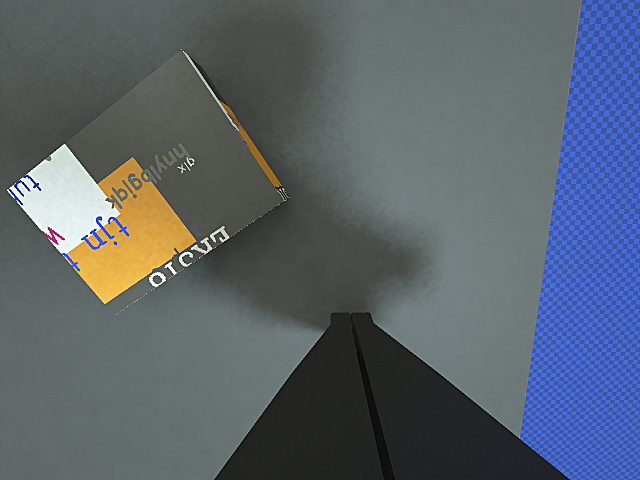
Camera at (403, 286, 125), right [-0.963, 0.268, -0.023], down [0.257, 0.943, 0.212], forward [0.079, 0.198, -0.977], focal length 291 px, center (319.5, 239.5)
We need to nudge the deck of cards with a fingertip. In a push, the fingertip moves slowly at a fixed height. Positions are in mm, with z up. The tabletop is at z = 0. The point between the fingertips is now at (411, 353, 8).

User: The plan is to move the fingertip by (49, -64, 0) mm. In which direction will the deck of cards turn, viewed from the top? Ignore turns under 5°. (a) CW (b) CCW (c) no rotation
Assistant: c

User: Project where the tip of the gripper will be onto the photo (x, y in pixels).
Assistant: (195, 221)

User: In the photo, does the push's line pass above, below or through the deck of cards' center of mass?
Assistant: Through it
